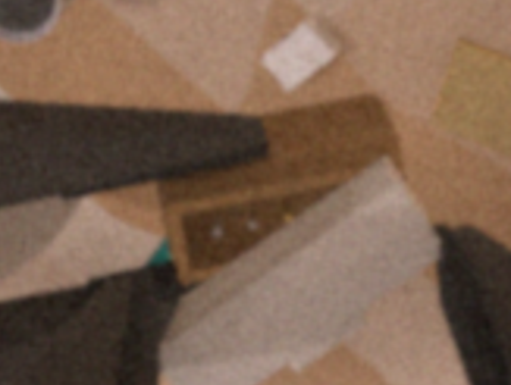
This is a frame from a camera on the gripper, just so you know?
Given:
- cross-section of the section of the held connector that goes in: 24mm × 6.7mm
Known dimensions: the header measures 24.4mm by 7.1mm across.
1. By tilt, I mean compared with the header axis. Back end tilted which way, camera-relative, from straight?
Toward the camera.

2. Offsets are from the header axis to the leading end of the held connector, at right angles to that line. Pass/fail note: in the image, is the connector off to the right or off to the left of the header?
Off to the right

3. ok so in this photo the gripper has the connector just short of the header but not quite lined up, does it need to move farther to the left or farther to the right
farther to the left

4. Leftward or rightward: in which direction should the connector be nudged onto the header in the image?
Leftward

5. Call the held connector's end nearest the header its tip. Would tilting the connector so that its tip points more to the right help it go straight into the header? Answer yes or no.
no

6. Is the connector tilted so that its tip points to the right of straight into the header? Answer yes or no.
yes

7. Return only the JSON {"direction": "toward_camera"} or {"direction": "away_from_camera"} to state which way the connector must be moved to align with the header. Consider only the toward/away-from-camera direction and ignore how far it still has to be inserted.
{"direction": "away_from_camera"}

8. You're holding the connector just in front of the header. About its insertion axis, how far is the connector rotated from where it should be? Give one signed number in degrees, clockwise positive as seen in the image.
-25°

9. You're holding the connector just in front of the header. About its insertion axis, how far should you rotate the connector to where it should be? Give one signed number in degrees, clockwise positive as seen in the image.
+25°

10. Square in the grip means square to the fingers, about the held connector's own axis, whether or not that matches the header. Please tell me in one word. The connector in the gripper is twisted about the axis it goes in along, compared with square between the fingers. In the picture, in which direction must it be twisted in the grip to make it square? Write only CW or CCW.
CW

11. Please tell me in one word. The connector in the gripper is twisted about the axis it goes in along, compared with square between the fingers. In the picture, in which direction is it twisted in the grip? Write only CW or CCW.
CCW

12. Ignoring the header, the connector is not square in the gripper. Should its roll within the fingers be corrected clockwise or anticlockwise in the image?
Clockwise
